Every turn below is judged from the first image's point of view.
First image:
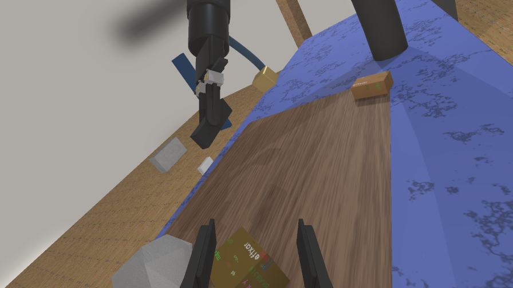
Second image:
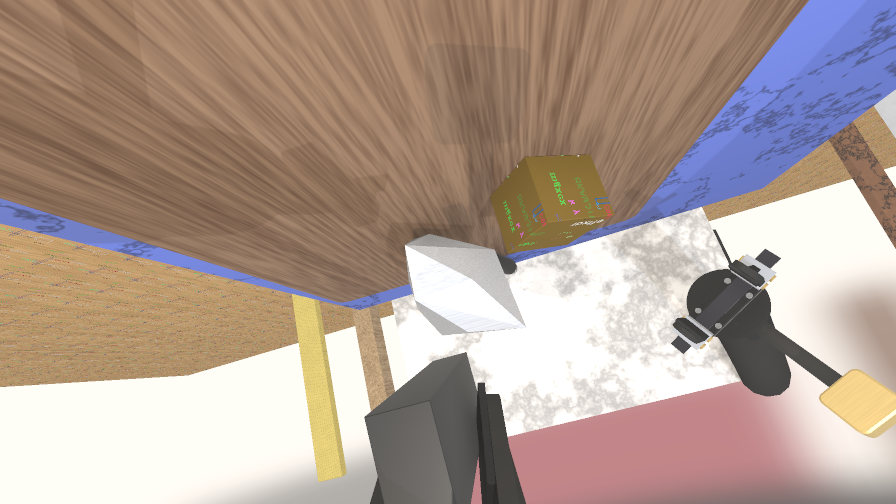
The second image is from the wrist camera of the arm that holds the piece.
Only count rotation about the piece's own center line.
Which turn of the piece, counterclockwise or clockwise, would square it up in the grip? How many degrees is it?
Counterclockwise, 16°
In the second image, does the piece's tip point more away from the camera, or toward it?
Away
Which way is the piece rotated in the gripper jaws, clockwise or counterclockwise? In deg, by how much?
Clockwise, 16°
